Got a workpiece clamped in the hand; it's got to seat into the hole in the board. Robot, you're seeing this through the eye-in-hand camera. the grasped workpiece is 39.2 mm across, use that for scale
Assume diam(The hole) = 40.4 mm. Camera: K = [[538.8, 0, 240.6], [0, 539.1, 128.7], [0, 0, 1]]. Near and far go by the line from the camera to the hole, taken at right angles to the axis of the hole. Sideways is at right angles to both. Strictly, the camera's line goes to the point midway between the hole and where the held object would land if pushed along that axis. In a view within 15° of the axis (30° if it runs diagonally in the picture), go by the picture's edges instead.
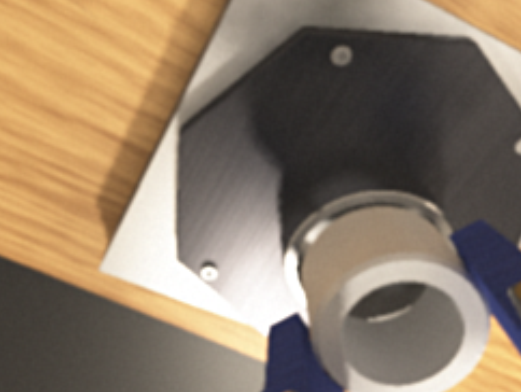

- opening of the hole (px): [370, 264]
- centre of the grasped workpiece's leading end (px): [376, 275]
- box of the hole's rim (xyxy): [295, 201, 446, 319]
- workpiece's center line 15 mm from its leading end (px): [392, 311]
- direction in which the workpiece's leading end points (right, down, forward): [0.00, -0.29, 0.96]
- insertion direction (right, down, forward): [-0.02, -0.45, 0.89]
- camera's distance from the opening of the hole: 15.2 cm
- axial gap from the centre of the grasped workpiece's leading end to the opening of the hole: 4 mm
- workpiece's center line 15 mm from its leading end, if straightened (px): [392, 320]
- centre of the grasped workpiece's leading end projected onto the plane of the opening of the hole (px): [372, 263]
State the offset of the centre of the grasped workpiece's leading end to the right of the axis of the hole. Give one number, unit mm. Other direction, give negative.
0
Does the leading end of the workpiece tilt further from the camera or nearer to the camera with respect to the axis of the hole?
further
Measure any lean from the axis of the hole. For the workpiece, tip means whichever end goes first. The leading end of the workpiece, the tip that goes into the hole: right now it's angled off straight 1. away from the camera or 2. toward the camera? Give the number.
1
